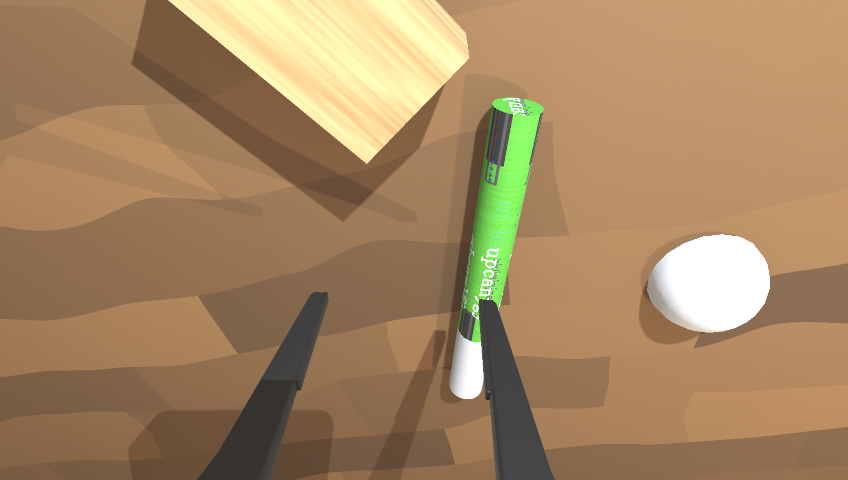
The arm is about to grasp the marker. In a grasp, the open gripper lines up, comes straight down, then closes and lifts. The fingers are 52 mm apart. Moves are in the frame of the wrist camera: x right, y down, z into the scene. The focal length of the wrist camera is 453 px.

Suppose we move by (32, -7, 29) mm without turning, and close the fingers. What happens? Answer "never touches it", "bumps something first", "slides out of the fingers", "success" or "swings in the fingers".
success

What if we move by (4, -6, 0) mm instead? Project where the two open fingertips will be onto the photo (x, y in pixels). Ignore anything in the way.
(338, 278) and (489, 285)
